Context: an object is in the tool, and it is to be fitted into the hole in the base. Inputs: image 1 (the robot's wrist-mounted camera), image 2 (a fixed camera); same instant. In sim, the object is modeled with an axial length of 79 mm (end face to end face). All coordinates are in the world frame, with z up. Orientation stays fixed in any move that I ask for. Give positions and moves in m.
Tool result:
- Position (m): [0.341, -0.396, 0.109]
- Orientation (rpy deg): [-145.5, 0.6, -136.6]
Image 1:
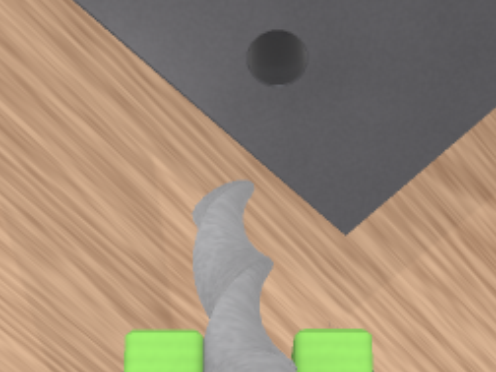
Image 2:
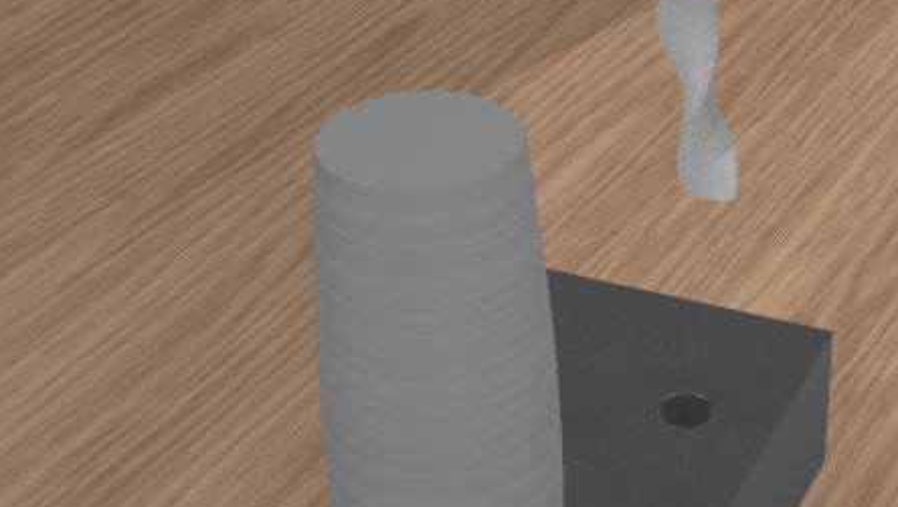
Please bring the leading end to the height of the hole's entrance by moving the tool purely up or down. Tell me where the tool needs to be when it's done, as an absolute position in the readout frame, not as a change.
[0.341, -0.396, 0.064]
